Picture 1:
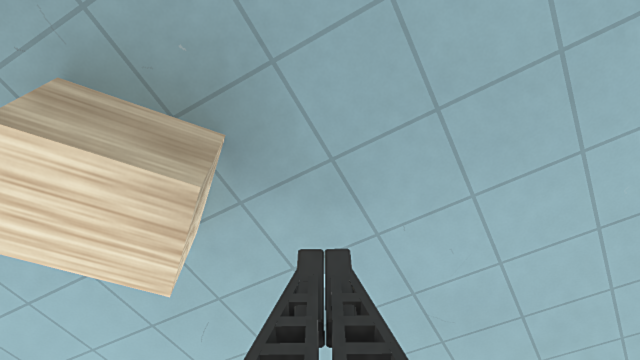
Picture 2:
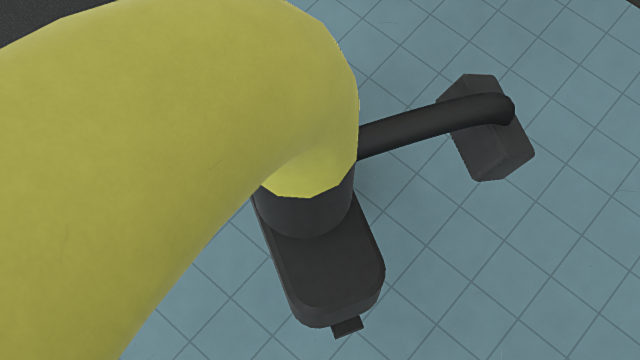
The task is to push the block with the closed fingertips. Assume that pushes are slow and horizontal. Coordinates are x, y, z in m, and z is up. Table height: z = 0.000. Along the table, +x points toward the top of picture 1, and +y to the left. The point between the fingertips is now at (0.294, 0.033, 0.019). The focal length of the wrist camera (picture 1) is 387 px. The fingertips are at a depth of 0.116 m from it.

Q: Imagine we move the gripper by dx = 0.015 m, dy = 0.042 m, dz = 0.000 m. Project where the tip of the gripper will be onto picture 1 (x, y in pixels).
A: (175, 221)

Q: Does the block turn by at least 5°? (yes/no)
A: no

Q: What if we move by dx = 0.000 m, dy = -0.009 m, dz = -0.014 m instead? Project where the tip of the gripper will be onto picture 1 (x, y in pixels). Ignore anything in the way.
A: (352, 231)

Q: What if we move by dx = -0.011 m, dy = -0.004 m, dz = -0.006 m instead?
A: (334, 273)

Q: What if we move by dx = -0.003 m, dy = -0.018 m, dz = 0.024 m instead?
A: (397, 338)

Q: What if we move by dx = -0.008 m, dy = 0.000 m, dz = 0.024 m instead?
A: (324, 349)
